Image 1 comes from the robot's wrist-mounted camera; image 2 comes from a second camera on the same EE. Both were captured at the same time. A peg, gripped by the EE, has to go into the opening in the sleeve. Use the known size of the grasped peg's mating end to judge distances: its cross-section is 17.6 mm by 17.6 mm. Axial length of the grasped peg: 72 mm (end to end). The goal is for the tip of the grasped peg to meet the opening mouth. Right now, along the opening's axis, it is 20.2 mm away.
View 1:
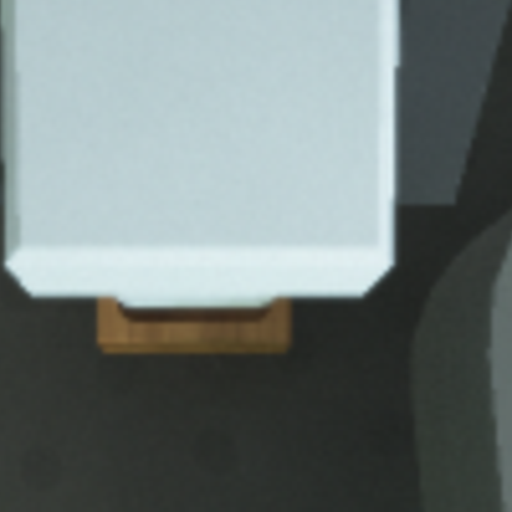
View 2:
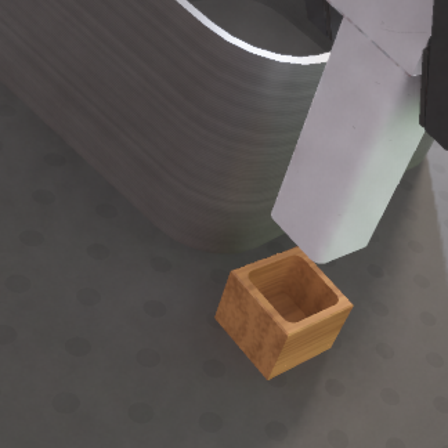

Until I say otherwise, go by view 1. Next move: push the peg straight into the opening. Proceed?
Yes. It's lined up and straight, so push it straight in.
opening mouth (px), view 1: [194, 241]
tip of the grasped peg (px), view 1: [194, 217]
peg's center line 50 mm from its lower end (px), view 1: [197, 124]
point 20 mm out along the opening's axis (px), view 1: [194, 217]
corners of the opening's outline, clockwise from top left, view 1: [114, 158], [274, 158], [272, 323], [116, 323]
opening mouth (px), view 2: [294, 287]
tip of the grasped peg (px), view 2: [320, 228]
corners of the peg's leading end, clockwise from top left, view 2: [266, 212], [323, 194], [371, 244], [316, 266]
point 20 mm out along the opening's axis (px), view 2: [320, 229]
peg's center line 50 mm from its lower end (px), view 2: [407, 29]
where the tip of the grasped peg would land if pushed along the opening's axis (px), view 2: [294, 287]
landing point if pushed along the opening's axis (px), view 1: [195, 241]
